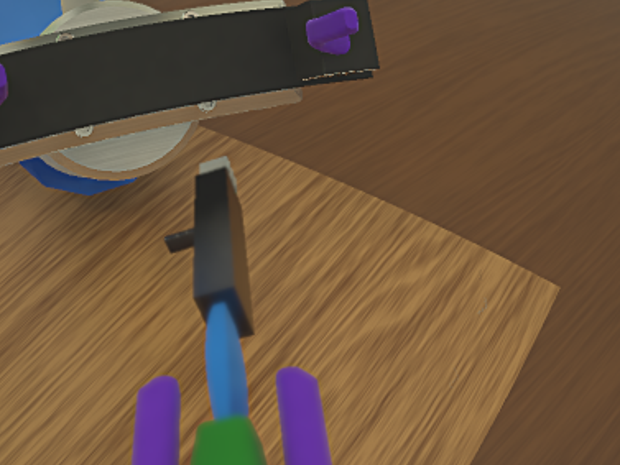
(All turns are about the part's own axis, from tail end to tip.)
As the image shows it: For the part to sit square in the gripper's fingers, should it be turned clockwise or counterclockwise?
clockwise
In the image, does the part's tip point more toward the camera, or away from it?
away
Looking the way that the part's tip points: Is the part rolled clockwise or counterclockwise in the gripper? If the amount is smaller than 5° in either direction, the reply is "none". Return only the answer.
counterclockwise
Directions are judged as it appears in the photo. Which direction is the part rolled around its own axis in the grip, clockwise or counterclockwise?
counterclockwise
